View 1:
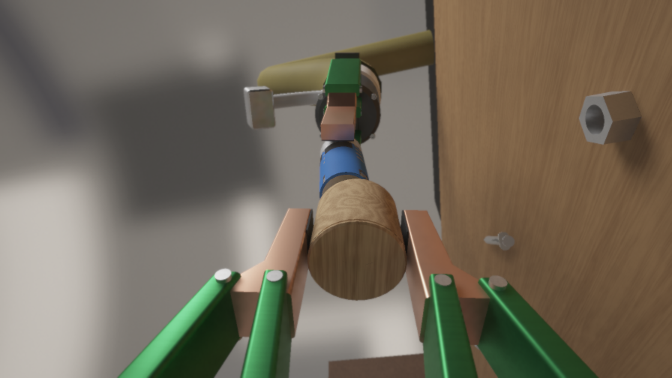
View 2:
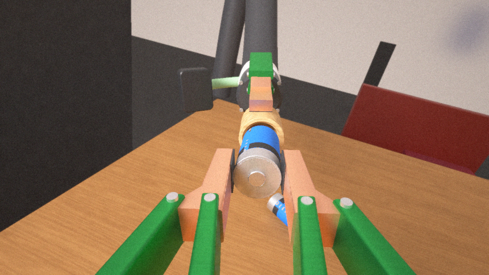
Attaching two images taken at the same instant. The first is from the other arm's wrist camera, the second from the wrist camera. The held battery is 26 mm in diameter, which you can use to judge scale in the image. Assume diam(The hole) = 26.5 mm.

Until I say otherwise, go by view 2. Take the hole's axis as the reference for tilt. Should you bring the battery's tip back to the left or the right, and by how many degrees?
The left, 3°

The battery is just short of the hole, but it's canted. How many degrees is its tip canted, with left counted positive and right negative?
-3°

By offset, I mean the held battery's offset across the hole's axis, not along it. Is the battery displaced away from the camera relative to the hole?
No

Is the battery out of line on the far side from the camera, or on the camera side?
On the camera side, 5 mm.

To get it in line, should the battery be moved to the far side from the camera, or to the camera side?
To the far side from the camera, 5 mm.

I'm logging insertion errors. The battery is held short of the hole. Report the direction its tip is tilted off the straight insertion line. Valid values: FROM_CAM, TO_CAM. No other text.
FROM_CAM

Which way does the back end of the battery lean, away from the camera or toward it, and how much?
Toward the camera, 5 degrees.

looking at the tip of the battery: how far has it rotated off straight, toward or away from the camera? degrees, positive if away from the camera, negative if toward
+5°
